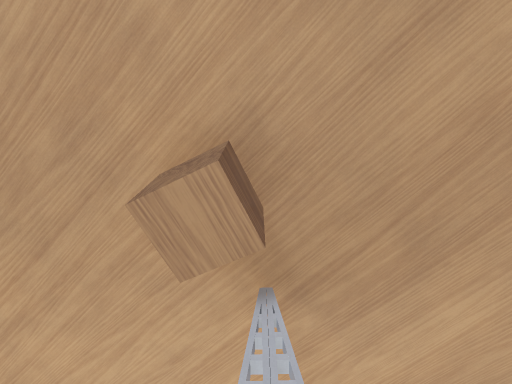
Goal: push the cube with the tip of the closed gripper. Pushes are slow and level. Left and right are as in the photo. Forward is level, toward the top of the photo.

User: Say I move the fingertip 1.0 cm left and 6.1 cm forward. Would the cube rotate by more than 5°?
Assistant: Yes
